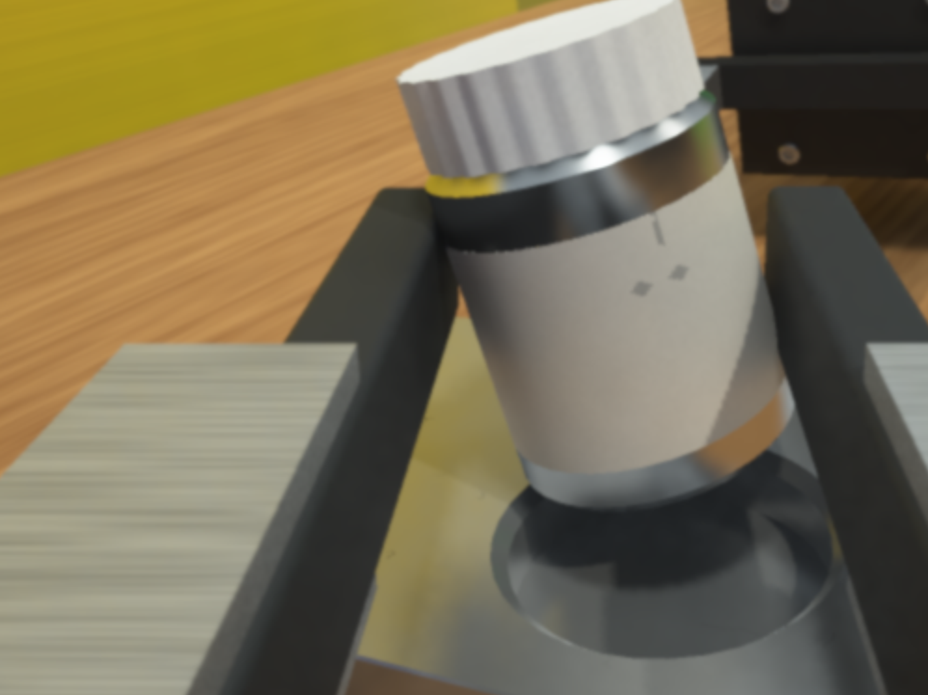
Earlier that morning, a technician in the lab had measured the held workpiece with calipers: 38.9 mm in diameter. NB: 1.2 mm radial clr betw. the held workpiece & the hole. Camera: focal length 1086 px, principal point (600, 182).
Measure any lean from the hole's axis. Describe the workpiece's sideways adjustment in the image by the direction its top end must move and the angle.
Right, 11°
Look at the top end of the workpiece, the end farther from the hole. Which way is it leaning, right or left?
Left
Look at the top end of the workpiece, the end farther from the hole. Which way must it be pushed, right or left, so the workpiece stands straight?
Right
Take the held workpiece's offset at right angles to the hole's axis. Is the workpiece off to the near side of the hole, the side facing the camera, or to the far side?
far
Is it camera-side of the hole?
No.
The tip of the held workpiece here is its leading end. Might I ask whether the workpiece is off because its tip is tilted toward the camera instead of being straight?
Yes
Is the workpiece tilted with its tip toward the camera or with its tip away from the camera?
It's tilted 2° with its tip toward the camera.
